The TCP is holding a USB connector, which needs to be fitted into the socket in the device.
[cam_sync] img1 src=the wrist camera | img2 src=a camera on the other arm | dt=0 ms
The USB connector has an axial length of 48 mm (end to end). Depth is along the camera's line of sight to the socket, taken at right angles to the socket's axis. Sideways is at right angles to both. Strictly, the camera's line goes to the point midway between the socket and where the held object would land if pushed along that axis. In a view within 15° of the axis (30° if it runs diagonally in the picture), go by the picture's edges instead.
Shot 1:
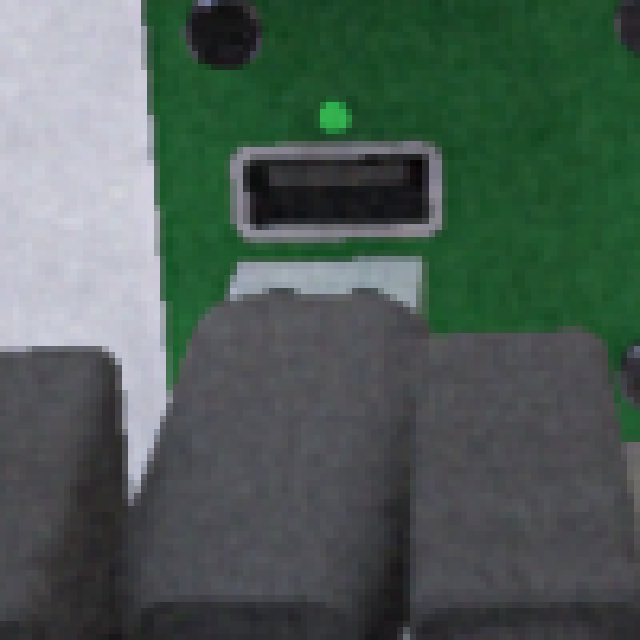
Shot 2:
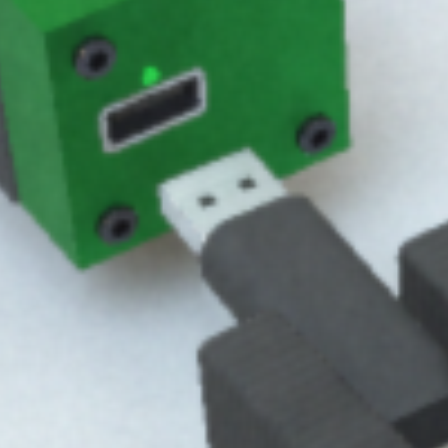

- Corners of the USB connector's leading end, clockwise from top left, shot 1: (238, 260), (424, 258), (426, 323), (242, 324)
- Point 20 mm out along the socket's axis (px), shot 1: (322, 299)
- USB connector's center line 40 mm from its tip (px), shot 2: (384, 388)
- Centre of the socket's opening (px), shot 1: (337, 191)
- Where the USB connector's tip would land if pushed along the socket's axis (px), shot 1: (340, 232)
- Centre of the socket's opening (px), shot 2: (153, 110)

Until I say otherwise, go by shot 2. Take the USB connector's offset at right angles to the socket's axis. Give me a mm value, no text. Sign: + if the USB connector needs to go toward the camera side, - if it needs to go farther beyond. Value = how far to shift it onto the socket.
2.7

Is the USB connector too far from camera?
Yes
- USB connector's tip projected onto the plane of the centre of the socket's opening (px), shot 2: (156, 129)

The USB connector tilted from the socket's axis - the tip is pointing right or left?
Right

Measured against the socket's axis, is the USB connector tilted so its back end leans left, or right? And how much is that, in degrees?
Left, 3°
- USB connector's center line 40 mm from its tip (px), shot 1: (261, 593)
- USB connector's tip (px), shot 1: (332, 291)
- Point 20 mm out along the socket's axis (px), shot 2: (242, 201)
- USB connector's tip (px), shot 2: (204, 179)
